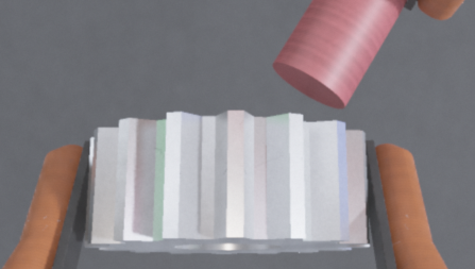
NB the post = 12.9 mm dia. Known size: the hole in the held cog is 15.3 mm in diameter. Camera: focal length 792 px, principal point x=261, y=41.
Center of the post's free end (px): x=308, y=86
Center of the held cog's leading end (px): x=229, y=140
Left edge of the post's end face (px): x=272, y=64
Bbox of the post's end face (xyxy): [272, 62, 344, 109]
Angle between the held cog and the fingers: 37 deg
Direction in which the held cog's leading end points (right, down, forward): [0.00, -0.95, 0.30]
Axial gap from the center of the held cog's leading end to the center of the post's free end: 13.6 mm
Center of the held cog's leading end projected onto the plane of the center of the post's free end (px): x=276, y=64
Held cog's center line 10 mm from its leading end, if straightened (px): x=192, y=199
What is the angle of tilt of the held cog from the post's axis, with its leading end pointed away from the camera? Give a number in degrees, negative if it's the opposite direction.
+5
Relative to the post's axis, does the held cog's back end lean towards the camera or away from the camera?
Towards
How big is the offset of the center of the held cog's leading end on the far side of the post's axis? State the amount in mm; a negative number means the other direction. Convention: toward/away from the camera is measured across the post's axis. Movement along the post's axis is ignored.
-1.0
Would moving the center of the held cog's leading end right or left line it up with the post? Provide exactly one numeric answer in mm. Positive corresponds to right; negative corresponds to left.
+5.8
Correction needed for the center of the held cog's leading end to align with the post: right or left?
Right
